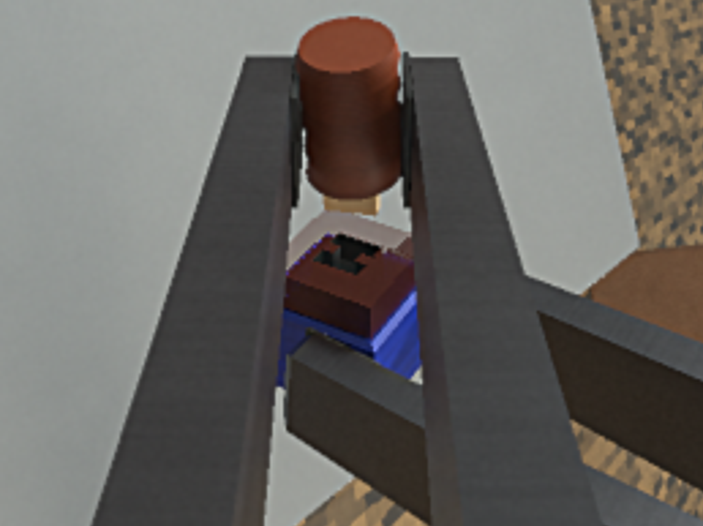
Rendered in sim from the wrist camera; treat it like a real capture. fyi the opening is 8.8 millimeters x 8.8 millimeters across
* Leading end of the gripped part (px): [357, 196]
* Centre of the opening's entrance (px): [347, 253]
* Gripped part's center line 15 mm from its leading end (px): [351, 110]
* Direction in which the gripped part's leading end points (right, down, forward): [0.04, 0.86, 0.51]
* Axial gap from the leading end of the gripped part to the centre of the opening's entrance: 26.5 mm
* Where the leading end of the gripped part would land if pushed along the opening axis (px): [359, 342]
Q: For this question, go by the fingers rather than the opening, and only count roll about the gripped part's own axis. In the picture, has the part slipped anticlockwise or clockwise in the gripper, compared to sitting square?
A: clockwise
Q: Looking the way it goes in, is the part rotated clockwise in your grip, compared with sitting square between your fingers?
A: Yes
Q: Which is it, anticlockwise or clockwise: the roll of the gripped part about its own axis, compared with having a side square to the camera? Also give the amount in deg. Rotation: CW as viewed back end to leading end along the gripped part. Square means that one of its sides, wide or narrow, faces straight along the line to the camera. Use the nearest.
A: 17 degrees clockwise
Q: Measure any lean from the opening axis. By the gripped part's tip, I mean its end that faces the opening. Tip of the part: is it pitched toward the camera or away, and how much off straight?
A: Away, 5°
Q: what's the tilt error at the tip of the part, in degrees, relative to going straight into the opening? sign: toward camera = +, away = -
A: -5°
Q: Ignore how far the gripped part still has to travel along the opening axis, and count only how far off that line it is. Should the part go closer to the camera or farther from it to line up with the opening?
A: Farther
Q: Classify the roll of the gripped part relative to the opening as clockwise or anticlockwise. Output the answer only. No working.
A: Anticlockwise
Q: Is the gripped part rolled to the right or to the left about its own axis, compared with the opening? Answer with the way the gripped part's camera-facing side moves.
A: Right
